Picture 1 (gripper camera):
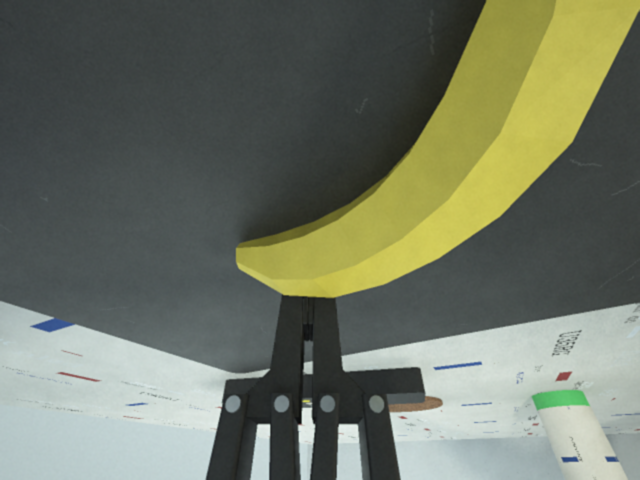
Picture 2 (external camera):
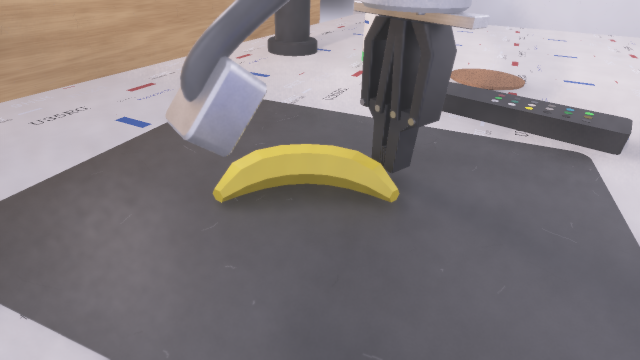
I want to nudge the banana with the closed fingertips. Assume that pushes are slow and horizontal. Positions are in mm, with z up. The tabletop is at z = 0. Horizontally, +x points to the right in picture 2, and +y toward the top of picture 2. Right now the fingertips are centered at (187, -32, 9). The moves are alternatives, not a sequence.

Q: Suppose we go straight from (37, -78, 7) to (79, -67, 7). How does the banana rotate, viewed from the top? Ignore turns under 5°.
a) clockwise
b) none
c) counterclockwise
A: b

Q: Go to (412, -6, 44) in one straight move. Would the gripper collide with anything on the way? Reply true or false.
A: false

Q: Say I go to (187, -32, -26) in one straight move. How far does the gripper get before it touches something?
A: About 10 mm
